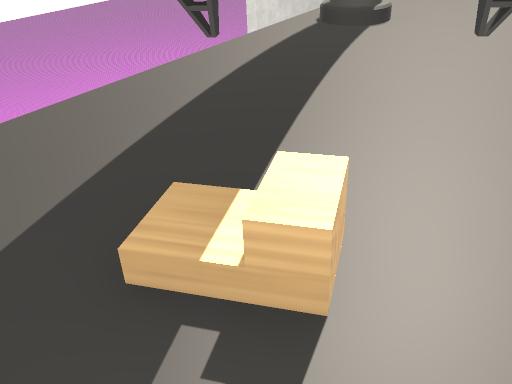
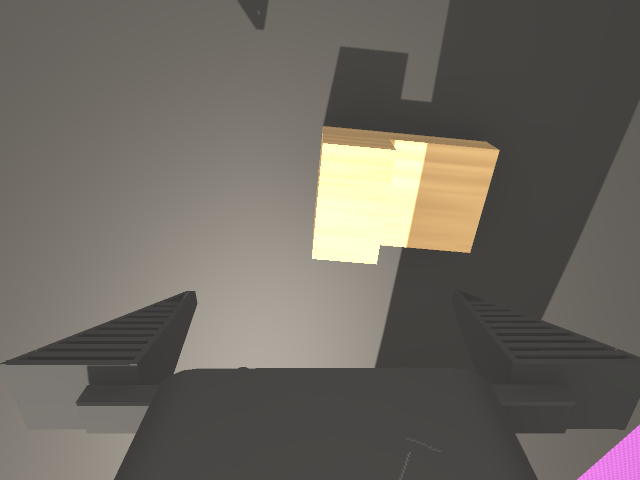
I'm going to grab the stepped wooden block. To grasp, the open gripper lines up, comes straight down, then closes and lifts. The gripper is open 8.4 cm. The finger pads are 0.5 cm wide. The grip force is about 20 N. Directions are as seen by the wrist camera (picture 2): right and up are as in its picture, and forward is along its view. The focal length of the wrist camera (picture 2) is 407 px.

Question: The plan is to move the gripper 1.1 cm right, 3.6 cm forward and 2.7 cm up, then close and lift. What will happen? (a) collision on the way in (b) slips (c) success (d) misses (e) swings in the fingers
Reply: d
